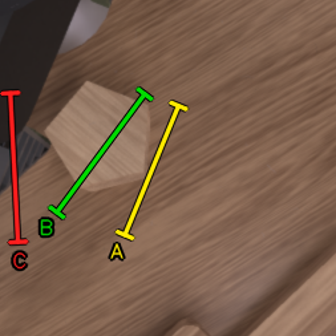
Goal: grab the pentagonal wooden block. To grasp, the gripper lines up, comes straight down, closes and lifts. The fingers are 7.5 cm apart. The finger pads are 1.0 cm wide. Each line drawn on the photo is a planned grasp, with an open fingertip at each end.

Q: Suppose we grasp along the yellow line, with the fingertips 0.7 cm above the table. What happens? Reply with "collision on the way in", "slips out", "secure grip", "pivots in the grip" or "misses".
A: slips out
